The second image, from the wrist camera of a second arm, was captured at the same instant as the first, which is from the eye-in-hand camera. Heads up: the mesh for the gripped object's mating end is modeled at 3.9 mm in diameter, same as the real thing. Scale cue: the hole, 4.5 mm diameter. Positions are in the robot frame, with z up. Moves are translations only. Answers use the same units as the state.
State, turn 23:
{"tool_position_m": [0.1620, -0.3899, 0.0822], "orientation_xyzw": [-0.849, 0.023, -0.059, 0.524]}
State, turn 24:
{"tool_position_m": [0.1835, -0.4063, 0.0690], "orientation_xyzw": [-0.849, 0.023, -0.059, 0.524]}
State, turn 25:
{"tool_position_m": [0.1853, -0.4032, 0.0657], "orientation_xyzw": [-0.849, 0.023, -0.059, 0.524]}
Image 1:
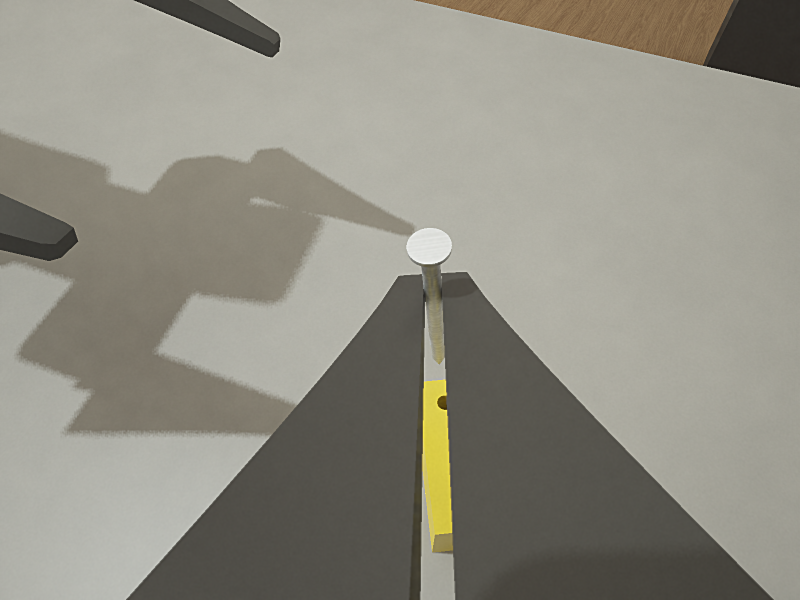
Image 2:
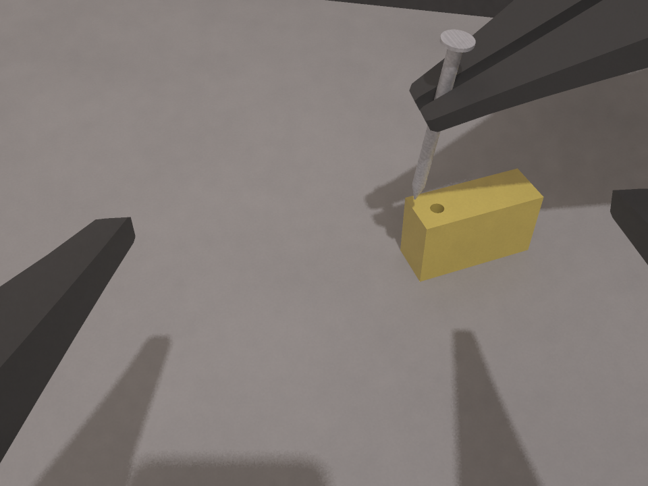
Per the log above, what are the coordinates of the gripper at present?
[0.1853, -0.4032, 0.0657]
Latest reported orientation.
[-0.849, 0.023, -0.059, 0.524]
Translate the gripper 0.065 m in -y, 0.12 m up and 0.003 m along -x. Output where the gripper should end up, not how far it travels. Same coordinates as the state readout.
[0.1823, -0.4682, 0.1857]
